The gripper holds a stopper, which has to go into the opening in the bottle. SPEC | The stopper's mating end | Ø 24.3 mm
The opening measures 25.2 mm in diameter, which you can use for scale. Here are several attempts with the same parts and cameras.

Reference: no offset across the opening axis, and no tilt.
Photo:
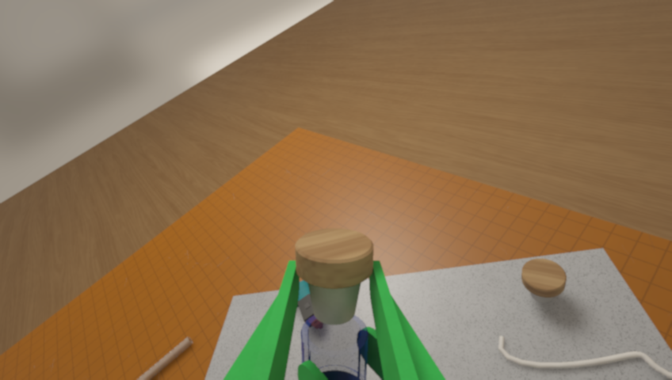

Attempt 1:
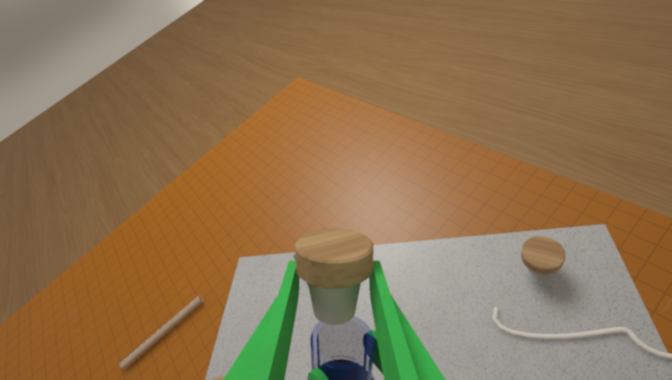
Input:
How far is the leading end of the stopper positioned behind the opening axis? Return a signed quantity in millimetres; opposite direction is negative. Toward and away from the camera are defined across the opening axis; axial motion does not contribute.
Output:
-1
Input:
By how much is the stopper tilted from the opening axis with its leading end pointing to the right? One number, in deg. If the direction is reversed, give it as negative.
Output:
0
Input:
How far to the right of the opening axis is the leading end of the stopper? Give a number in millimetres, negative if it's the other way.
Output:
-4
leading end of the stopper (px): [334, 311]
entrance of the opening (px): [342, 338]
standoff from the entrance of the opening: 20 mm

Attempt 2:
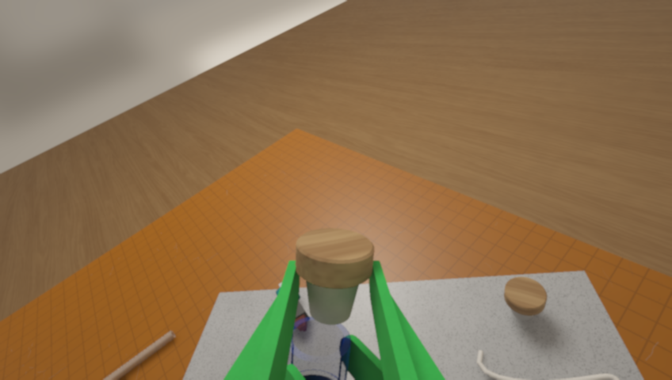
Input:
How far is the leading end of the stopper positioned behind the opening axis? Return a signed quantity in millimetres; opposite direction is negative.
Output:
-3
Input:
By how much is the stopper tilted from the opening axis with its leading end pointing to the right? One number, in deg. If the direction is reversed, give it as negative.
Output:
0
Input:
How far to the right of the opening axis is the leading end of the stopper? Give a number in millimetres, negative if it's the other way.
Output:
5
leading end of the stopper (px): [330, 311]
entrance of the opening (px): [318, 336]
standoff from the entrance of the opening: 17 mm

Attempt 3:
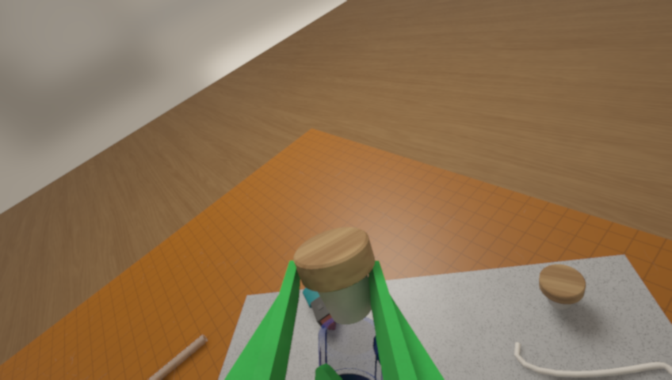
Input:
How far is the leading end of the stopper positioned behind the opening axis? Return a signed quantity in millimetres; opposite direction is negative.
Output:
0
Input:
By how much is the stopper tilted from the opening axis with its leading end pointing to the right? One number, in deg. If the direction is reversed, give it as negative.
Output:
17
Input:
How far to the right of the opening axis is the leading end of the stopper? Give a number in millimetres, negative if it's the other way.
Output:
0
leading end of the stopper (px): [351, 309]
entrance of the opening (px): [351, 334]
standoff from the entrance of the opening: 14 mm

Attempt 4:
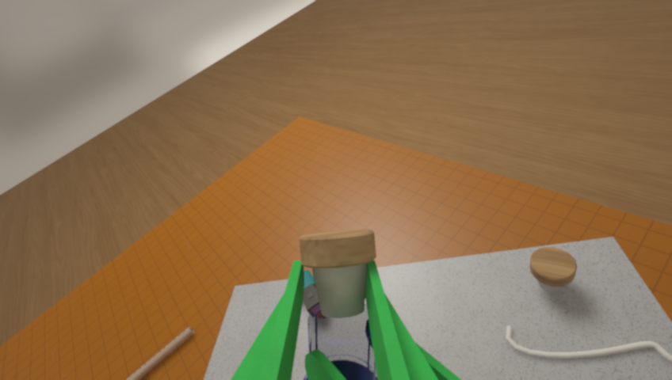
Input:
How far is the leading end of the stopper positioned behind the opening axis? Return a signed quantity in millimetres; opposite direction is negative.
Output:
0
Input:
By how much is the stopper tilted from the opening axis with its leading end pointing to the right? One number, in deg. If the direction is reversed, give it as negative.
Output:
5
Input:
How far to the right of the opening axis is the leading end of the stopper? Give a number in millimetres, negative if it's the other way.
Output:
0
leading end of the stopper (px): [343, 310]
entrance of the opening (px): [342, 318]
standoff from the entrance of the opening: 4 mm

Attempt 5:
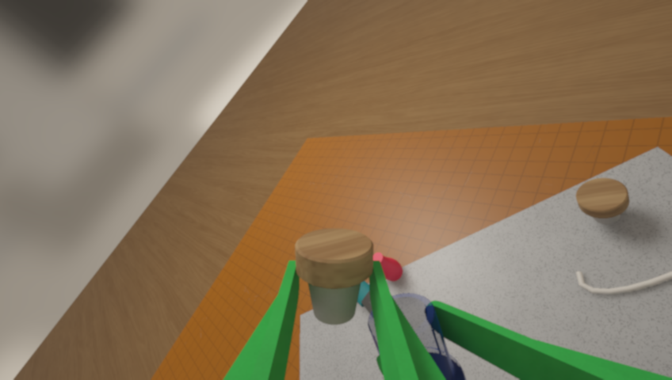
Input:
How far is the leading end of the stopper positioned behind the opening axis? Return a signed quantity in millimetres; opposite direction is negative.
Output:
4
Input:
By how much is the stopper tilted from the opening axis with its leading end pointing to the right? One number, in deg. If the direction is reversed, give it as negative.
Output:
-20
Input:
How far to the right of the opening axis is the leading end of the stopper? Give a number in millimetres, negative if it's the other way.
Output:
-28
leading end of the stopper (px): [334, 311]
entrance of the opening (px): [400, 314]
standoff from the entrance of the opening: 12 mm

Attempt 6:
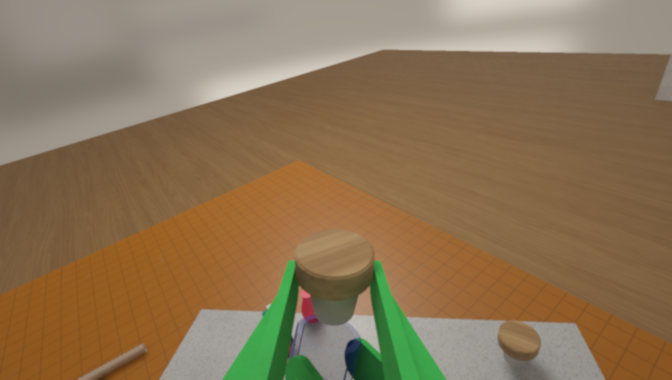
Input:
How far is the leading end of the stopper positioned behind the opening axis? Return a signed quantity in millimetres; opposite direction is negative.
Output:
0
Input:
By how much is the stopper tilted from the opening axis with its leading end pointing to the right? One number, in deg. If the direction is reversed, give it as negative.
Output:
9
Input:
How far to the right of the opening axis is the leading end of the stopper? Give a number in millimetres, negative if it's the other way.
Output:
0
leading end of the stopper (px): [334, 309]
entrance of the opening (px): [329, 332]
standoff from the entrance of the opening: 12 mm

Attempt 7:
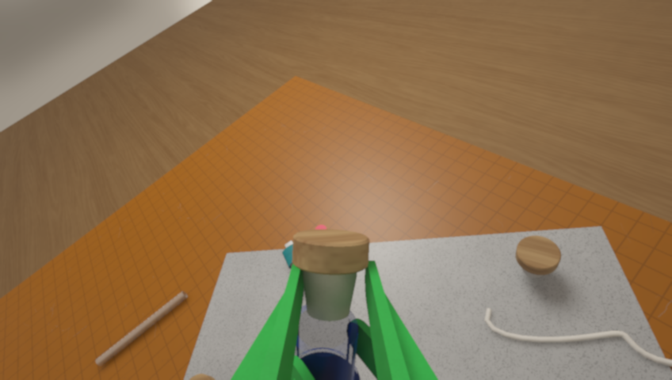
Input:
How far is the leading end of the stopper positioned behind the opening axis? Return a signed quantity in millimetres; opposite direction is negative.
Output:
1
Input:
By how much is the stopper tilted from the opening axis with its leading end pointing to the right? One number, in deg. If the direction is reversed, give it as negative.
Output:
0
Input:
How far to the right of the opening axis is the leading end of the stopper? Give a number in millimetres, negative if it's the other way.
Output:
2
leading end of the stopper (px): [328, 311]
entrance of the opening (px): [323, 325]
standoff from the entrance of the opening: 7 mm
